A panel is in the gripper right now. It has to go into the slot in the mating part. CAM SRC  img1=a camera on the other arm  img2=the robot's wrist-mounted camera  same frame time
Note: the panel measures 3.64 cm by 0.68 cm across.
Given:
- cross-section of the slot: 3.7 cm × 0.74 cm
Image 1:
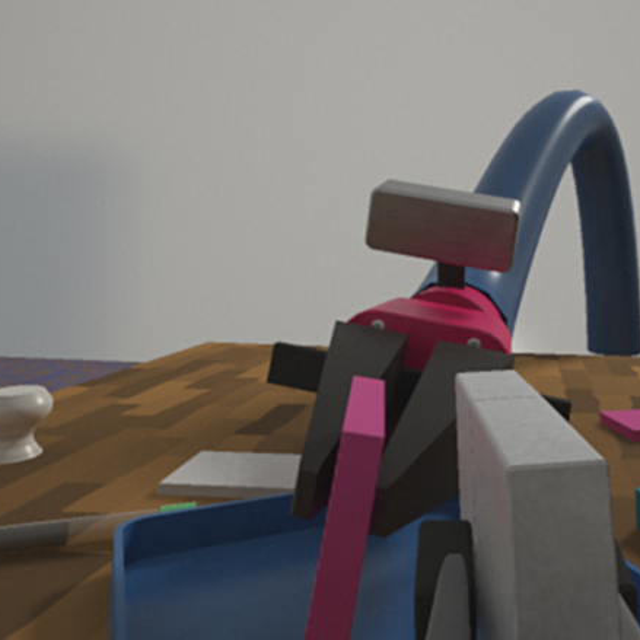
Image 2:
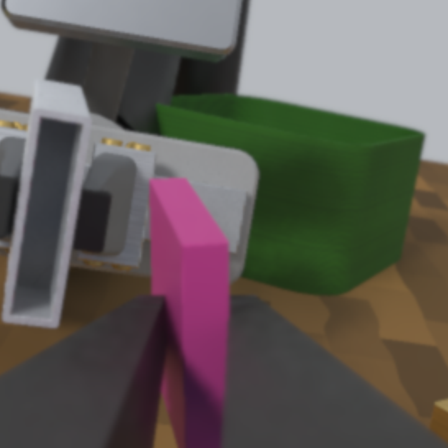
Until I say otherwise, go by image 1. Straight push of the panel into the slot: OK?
Not yet. Roll the panel 12 degrees clockwise, as seen from its back end. Move the panel 24 mm to the right and 4 mm nearer to the camera. Then push it straight in.

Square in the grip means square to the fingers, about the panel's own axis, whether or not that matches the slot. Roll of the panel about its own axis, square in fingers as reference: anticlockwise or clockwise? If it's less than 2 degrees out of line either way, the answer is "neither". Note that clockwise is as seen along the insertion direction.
neither

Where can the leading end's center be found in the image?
(341, 559)

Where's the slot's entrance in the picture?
(492, 503)

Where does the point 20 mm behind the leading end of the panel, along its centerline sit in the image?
(347, 507)

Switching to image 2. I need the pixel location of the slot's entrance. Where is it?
(46, 221)

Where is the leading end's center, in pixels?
(169, 273)

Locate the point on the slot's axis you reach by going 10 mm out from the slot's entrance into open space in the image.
(46, 236)

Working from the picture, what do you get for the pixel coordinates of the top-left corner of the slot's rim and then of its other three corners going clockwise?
(40, 117), (83, 124), (51, 320), (10, 315)

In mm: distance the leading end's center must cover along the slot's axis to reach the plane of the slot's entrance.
0 mm

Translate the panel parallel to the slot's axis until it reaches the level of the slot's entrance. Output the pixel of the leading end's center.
(169, 272)

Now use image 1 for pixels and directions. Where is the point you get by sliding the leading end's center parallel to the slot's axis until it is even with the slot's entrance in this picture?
(341, 559)
